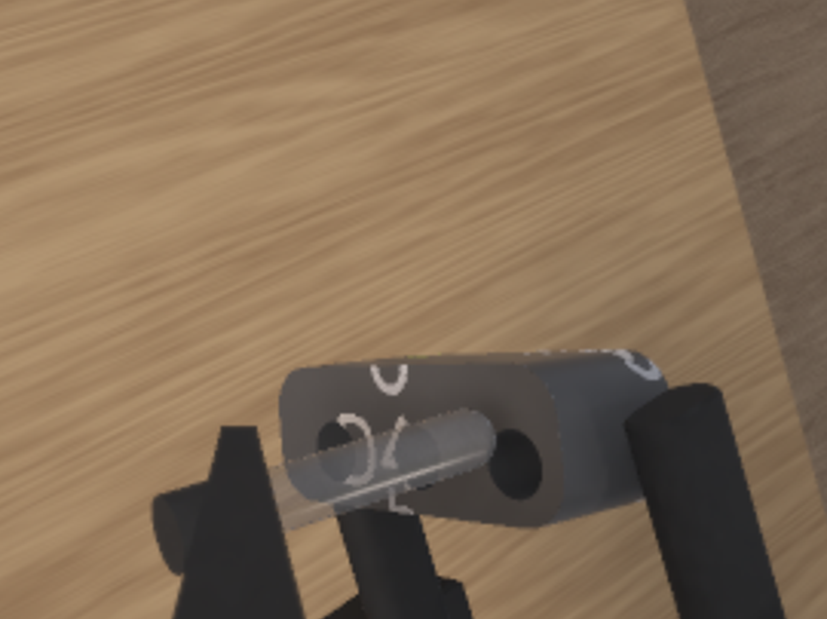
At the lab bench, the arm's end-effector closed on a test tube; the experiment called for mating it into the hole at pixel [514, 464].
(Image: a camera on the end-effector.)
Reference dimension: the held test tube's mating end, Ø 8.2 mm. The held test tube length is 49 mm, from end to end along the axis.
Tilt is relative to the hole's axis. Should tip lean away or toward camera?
away
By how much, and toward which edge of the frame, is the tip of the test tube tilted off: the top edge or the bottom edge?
6° toward the top edge
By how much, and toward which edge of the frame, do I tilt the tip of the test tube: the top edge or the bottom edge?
6° toward the bottom edge
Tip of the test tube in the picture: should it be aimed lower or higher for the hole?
lower
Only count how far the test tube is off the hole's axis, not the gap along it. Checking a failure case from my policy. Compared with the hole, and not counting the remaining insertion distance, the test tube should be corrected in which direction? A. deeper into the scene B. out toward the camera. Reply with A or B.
A
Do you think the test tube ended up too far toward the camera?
Yes
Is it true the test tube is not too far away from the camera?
Yes
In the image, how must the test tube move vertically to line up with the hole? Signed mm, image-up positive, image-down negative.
-5.2 mm
